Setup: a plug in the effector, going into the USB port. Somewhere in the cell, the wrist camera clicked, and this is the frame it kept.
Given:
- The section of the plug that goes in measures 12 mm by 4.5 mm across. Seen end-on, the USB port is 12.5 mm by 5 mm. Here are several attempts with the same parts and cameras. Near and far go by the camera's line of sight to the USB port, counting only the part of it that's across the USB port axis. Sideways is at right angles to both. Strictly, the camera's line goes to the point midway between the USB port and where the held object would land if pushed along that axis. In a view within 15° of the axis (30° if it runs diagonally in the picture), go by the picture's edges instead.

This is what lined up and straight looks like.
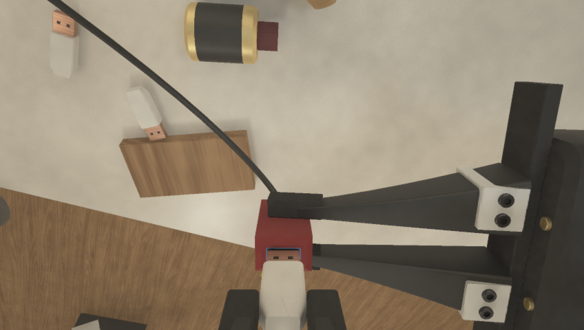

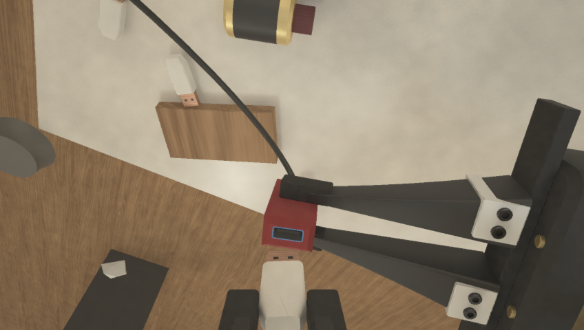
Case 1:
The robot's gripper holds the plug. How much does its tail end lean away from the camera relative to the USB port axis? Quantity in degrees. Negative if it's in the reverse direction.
-6

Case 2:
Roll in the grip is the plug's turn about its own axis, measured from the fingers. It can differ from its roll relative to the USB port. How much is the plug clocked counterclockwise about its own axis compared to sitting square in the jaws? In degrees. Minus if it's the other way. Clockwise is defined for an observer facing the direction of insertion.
+3

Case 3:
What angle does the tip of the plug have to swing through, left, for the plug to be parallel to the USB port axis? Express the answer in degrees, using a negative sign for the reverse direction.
-6
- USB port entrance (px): (287,234)

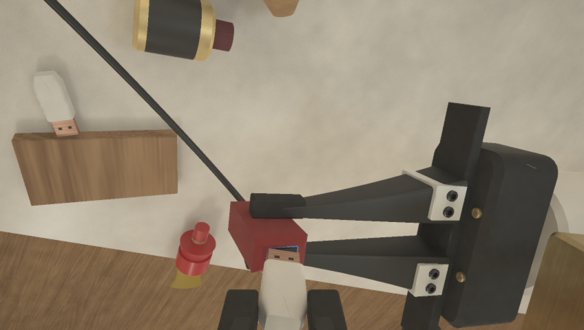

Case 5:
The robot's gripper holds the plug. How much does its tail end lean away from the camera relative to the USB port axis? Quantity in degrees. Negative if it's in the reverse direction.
-12

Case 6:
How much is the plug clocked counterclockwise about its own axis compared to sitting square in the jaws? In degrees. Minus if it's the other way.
-9

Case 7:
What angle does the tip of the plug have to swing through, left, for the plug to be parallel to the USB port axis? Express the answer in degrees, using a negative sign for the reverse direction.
+18
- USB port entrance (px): (282,253)

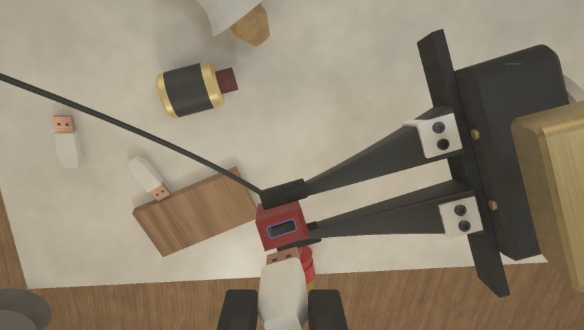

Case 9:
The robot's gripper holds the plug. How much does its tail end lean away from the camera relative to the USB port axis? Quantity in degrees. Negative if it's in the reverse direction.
+9

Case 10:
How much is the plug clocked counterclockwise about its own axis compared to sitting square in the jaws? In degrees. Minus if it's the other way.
+18

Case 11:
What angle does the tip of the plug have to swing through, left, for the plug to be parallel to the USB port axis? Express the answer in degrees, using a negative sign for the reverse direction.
+3
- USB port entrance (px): (282,228)

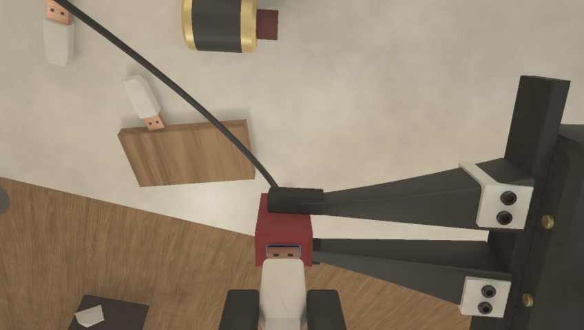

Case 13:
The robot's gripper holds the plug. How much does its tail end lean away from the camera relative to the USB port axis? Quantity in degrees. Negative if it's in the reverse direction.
0

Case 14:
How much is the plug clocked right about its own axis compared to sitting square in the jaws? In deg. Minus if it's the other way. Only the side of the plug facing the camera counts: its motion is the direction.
0

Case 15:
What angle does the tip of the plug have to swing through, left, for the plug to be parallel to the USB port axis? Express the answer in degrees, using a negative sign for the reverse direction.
0
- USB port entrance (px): (283,251)

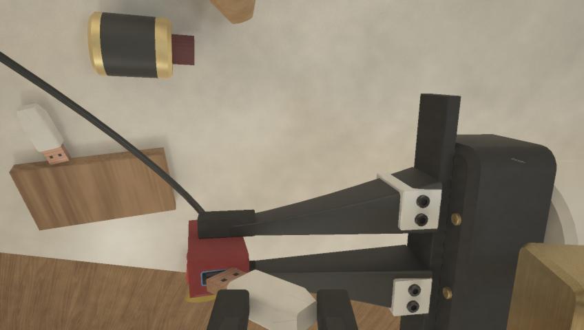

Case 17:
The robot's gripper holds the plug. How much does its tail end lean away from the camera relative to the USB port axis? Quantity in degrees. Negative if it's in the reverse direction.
-2

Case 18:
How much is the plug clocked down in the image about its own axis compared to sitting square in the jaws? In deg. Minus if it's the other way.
+4

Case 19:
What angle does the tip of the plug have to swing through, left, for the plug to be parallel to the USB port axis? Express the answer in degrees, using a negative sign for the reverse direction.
-35
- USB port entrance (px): (219,276)

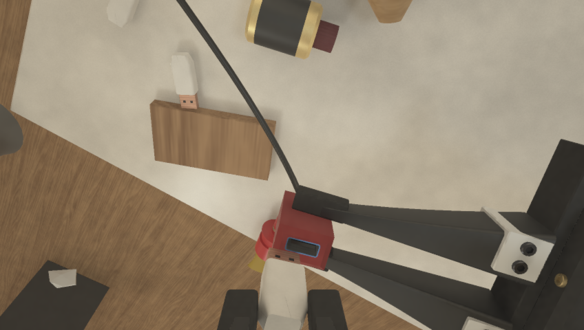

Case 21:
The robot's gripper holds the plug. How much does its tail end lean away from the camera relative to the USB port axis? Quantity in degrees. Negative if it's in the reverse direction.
0

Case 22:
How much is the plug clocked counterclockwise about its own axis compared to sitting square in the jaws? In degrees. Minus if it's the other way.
-14

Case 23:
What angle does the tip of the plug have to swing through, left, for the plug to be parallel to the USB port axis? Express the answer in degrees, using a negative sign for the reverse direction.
-3
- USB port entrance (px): (302,247)

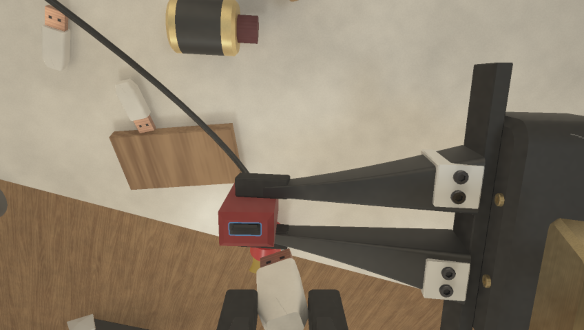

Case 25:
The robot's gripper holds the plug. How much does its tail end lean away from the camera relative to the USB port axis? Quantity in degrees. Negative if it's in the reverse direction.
-1

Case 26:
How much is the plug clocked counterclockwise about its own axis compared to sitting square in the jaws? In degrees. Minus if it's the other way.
+18

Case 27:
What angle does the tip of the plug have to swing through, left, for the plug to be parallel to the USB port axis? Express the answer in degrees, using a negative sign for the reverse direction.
-6
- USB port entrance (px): (245,229)
